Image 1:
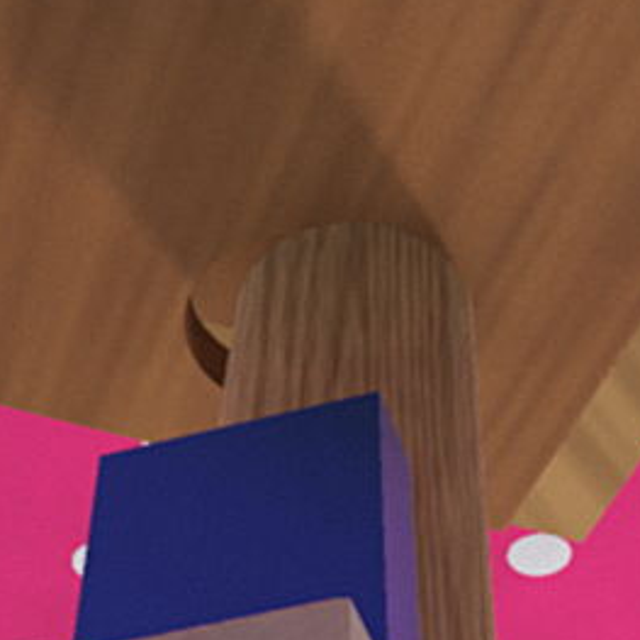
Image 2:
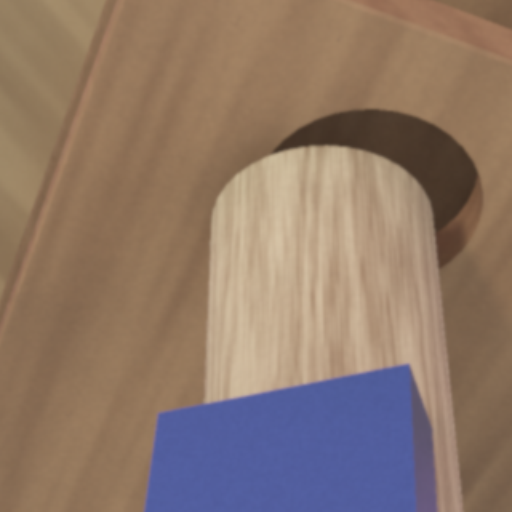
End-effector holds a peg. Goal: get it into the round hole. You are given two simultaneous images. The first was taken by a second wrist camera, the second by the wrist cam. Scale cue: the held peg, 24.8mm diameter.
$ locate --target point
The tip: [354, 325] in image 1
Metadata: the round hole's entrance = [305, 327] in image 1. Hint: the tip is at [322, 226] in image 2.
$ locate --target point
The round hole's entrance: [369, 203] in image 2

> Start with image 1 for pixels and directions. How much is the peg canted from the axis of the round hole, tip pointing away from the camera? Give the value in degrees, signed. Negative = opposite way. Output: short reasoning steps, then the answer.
If it were straight, the peg would be seen about 42° from end-on
It's seen about 34° from end-on
Its rear end leans 42 - 34 = 8° toward the camera, so its tip points away from the camera
Answer: 8

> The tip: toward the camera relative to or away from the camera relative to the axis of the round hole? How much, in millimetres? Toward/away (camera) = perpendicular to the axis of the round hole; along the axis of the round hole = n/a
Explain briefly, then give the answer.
Image 1: tip at [354, 325], round hole at [305, 327]
Image 2: tip at [322, 226], round hole at [369, 203]
Let g be the gap along the axis, d the offset away from image 1's camera, and s the offset to the right in image 1
s ≈ 5.2 mm
In image 1 it looks -0.2 mm out along the axis: 0.67 g + 0.74 d - 0.02 s = -0.2
In image 2 it looks 2.4 mm out along the axis: 0.62 g - 0.79 d - 0.05 s = 2.4
Solving: g = 1.9 mm, d = -1.9 mm
Answer: toward, 1.9 mm

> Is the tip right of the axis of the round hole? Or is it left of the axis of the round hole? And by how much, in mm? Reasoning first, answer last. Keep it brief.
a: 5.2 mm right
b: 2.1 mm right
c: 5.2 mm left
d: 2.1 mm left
Tip at [354, 325], round hole at [305, 327]
Gap along the axis ≈ 1.9 mm
Pushed straight in, it lands at [354, 313]
Its miss has a component of 49.2 px right
Scale that way ≈ 9.49 px/mm
Offset = 49.2 / 9.49 = 5.2 mm
Answer: a
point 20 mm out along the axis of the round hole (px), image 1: [303, 467]
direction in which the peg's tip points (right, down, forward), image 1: [0.04, -0.53, 0.85]
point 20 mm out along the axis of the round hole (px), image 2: [371, 324]
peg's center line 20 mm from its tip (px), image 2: [326, 367]
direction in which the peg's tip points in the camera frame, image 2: [-0.03, -0.74, 0.67]
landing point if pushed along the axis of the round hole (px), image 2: [322, 215]

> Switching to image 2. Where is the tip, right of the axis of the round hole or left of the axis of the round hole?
left

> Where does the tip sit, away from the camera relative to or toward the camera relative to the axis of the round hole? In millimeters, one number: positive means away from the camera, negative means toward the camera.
1.8

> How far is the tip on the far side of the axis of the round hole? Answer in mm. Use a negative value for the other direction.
1.8
